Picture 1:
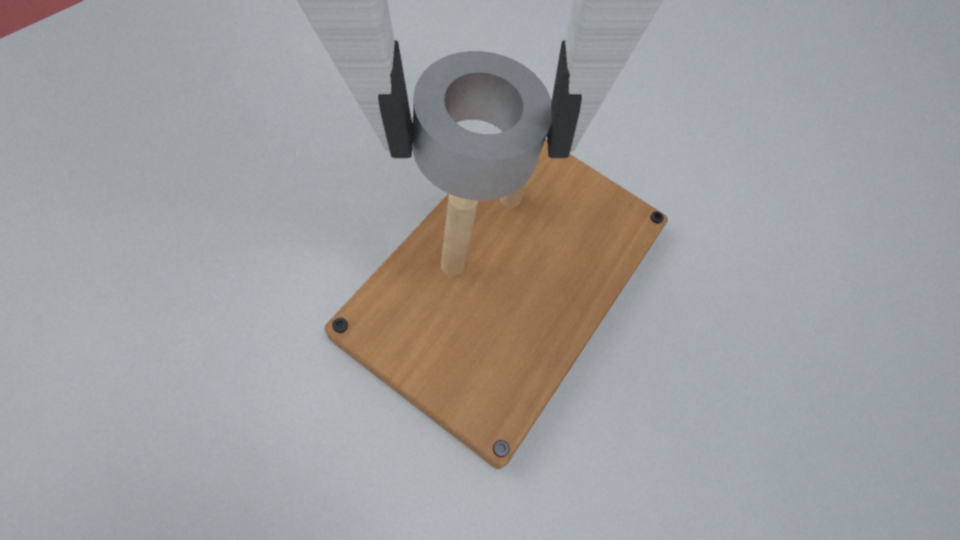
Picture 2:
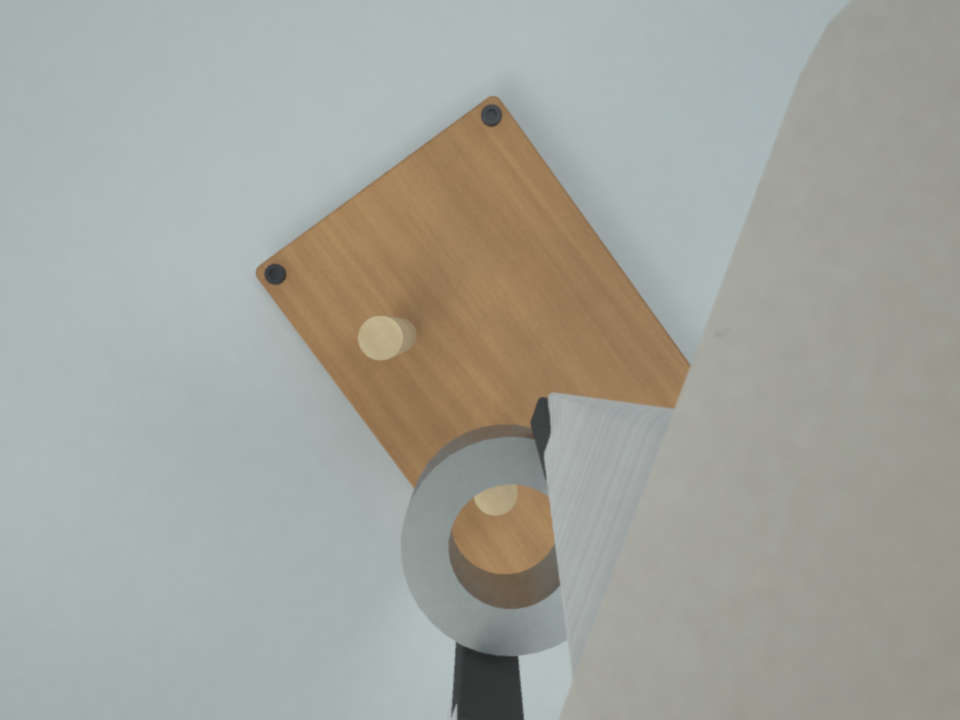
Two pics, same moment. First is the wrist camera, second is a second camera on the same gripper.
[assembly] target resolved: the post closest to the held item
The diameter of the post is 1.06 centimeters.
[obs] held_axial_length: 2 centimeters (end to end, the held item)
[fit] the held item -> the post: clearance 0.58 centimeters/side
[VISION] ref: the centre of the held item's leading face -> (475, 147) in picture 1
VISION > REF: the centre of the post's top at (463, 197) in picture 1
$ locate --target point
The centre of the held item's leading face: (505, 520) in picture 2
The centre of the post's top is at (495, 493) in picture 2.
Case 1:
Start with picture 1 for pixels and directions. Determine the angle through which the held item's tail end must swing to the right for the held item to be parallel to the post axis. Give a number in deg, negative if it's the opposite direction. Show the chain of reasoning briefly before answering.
Leading end at (475, 147)
20 mm back along its center line: (484, 102)
If it were straight, that would be at (483, 102)
The difference has a component of 0.7 px to the right
At about 3.6 px/mm, that's 0.7 / 3.6 = 0.2 mm
Its tail end leans asin(0.2 / 20) = 1° that way, so its leading end points to the left
Answer: -1
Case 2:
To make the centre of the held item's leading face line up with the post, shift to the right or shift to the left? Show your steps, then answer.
Leading end at (475, 147), post at (463, 197)
Gap along the axis ≈ 29.1 mm
Pushed straight on, it lands at (466, 198)
Its miss has a component of 3.4 px to the right
Scale that way ≈ 2.79 px/mm
Offset = 3.4 / 2.79 = 1.2 mm
Answer: left
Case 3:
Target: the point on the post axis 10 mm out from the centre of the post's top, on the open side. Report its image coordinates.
(466, 181)
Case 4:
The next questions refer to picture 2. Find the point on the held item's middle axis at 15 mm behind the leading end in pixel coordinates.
(509, 539)
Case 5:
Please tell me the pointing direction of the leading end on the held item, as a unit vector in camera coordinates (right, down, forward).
[-0.02, -0.03, 1.00]
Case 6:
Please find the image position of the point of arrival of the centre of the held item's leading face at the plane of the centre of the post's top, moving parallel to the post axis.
(498, 489)
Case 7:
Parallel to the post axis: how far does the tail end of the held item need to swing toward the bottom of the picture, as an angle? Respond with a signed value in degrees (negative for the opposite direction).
1
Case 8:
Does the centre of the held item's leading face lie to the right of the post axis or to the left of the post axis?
right
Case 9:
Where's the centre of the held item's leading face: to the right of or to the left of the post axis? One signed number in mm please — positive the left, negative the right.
-0.7
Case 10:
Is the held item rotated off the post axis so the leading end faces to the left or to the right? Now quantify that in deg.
0°
